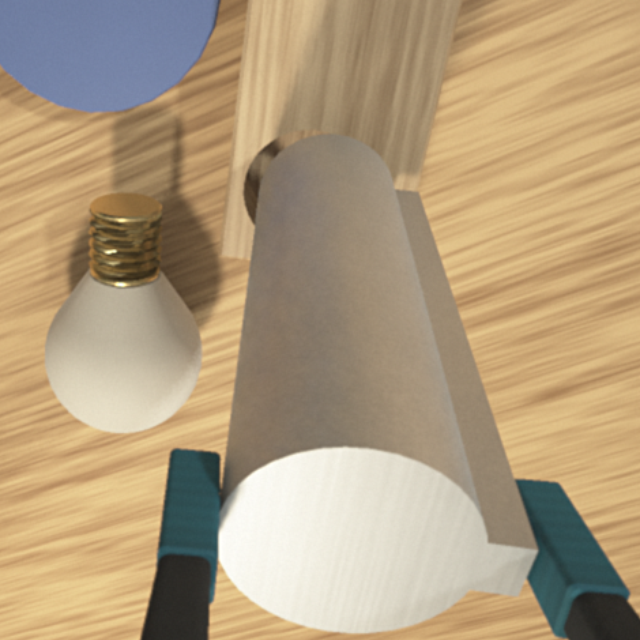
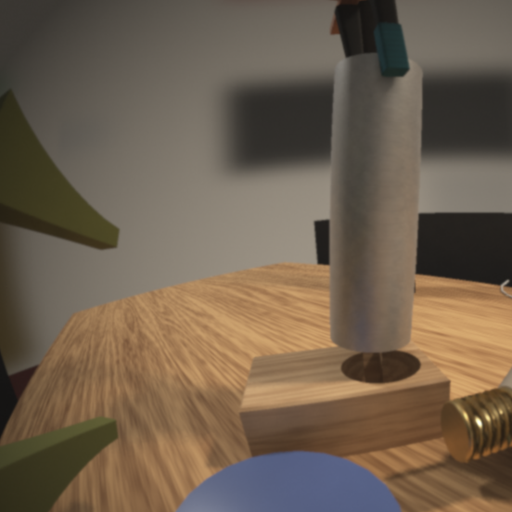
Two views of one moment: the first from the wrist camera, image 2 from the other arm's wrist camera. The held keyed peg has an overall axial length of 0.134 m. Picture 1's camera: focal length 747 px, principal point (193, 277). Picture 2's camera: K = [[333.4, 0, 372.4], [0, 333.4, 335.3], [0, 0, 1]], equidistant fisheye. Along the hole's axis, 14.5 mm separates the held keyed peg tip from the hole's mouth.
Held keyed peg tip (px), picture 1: (325, 198)
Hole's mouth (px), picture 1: (306, 191)
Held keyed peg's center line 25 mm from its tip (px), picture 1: (327, 234)
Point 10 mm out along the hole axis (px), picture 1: (307, 202)
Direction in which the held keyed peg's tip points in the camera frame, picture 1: [0.13, -0.50, 0.86]
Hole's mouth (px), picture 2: (380, 364)
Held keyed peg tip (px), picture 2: (370, 336)
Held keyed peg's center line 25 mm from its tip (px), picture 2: (371, 288)
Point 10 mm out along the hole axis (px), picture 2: (379, 346)
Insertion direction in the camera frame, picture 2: [0.05, 0.94, 0.34]
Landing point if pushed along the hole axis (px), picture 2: (372, 362)
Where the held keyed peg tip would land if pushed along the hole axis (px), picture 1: (322, 183)

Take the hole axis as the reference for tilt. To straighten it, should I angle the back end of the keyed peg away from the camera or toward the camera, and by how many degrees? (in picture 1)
Toward the camera, 3.5 degrees

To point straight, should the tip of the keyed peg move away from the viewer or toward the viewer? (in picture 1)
away

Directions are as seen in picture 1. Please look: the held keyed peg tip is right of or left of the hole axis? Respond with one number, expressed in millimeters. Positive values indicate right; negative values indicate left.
5.6

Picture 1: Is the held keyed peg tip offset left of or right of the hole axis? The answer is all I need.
Right

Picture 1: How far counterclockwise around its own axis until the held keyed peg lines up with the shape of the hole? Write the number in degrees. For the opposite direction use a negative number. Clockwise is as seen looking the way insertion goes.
-1.4

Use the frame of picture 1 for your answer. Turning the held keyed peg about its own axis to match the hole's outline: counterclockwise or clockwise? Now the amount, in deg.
1.4° clockwise

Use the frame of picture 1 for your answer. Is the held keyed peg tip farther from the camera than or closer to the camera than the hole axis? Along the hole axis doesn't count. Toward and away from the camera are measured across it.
Closer

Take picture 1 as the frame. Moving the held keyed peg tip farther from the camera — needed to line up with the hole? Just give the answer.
Yes

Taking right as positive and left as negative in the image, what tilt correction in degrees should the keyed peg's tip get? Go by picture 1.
-3.4°

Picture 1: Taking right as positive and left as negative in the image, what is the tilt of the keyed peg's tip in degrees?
3.4°
